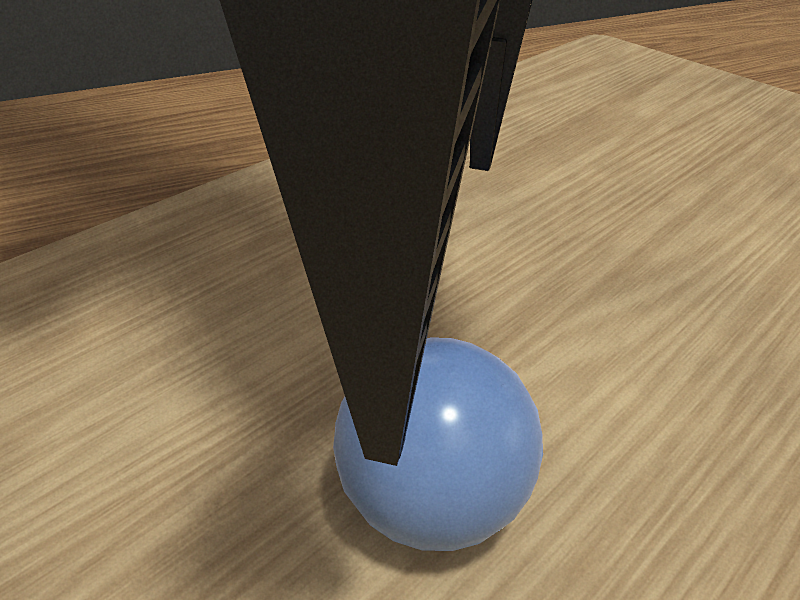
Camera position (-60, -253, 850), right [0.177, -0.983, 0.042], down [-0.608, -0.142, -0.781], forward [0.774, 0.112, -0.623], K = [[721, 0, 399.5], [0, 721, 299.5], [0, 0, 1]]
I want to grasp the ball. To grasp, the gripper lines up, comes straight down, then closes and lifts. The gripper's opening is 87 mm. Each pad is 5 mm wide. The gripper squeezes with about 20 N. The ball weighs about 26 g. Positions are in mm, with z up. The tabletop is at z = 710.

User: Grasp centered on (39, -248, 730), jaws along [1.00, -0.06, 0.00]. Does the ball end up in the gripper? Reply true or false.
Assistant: true
